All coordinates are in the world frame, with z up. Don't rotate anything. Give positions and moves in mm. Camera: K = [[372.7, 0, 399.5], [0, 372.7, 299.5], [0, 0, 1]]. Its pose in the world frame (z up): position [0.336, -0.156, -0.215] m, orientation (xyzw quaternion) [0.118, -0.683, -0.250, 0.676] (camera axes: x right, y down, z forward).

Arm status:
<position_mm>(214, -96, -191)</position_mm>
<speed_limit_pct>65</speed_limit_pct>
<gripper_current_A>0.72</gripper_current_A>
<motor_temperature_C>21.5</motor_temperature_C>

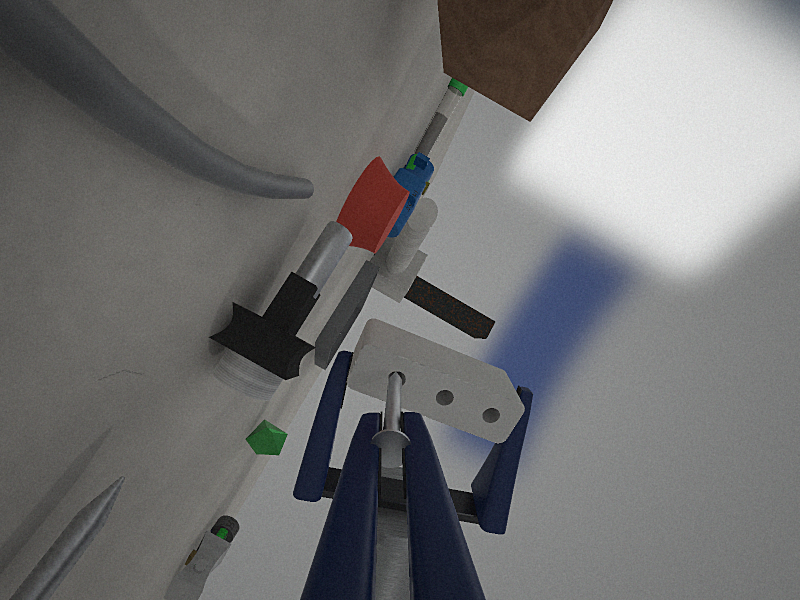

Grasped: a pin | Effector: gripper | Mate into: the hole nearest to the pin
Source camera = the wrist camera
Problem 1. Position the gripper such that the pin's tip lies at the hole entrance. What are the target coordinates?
(211, -92, -189)
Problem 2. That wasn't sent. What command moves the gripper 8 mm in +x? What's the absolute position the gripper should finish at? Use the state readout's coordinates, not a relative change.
(222, -96, -191)
